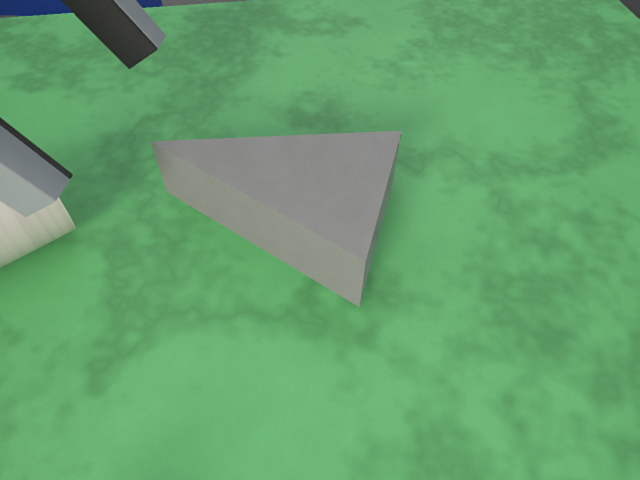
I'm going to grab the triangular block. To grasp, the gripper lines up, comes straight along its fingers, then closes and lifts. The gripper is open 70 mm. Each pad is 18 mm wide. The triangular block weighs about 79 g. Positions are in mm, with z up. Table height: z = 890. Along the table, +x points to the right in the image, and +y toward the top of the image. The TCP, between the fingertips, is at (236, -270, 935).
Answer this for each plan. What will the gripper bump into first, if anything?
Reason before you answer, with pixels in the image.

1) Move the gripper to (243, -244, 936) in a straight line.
Path of the gripper's tip: (105, 114) to (141, 68)
Height above the table: 45 mm to 46 mm
Nothing is in the way.
Answer: Nothing
